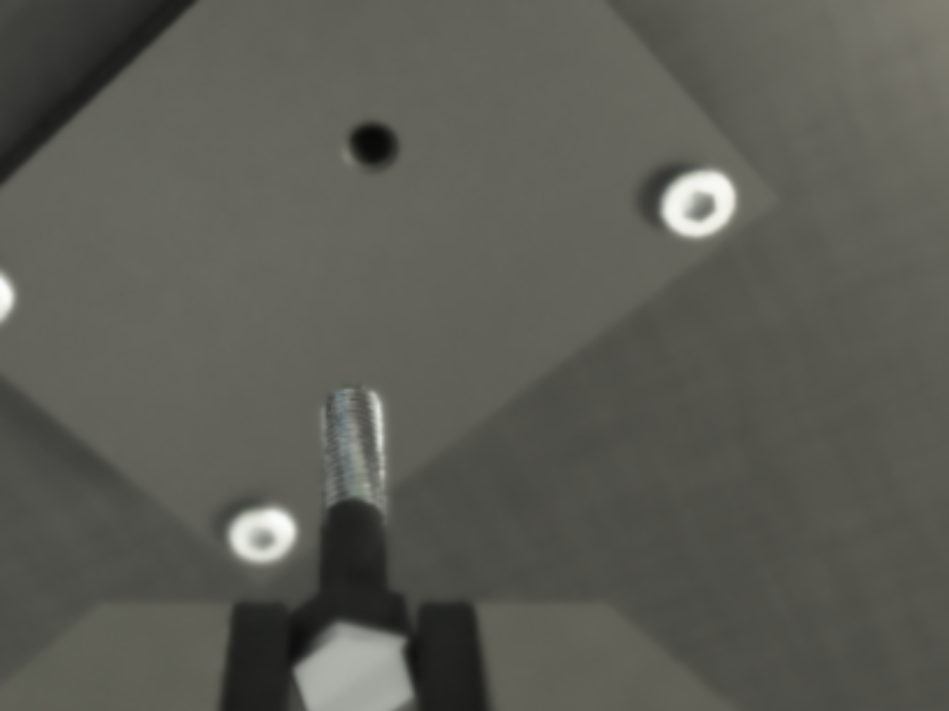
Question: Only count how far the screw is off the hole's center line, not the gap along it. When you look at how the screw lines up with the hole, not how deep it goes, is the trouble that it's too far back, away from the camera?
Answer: No

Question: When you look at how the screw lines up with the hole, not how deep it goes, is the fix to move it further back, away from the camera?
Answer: Yes

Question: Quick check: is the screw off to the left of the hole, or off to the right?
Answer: It's off to the left.

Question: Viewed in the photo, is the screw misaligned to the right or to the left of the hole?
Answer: Left
